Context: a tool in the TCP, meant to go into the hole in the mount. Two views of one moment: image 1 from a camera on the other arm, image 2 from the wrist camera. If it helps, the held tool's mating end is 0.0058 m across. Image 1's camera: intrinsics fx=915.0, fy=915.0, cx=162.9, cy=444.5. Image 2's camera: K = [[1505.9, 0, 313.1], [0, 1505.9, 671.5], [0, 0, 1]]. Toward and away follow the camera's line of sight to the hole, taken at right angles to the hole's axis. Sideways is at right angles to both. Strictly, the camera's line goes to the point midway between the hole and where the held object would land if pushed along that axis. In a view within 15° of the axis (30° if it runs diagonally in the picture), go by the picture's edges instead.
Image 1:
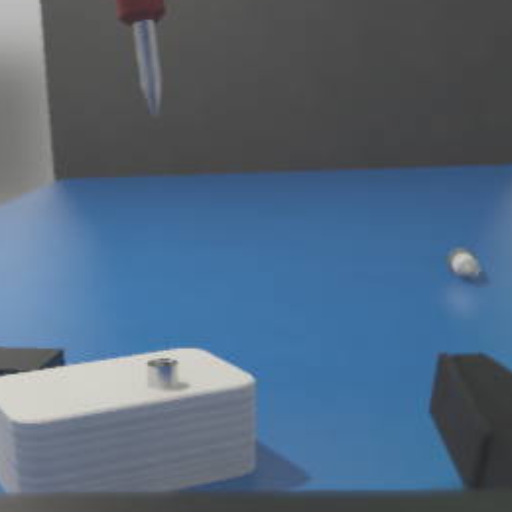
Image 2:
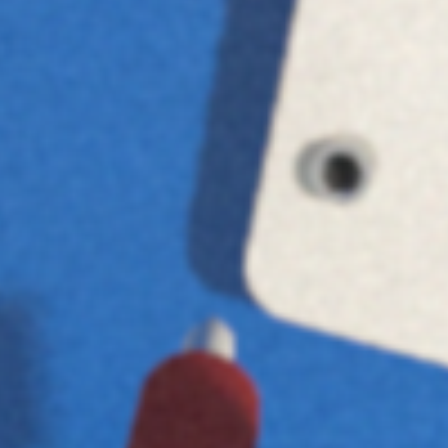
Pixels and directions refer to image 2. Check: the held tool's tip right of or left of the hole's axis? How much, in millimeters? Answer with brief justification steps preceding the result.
Tip at (213, 319), hole at (341, 174)
Gap along the axis ≈ 74.1 mm
Pushed straight in, it lands at (313, 162)
Its miss has a component of 30.0 px left
Scale that way ≈ 6.19 px/mm
Offset = 30.0 / 6.19 = 4.8 mm
=> Left, 4.8 mm
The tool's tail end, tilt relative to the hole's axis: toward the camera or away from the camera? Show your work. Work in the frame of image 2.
If it were straight, the tool would be seen about 24° from end-on
It's seen about 20° from end-on
Its tail end leans 24 - 20 = 4° toward the camera, so its tip points away from the camera
=> Toward
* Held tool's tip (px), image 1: (156, 117)
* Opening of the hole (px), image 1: (162, 363)
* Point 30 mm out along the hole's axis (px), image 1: (158, 269)
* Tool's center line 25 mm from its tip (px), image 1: (143, 24)
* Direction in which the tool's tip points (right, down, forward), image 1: [0.14, 0.96, 0.23]
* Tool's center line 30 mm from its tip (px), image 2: (197, 417)
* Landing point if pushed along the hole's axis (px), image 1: (166, 367)
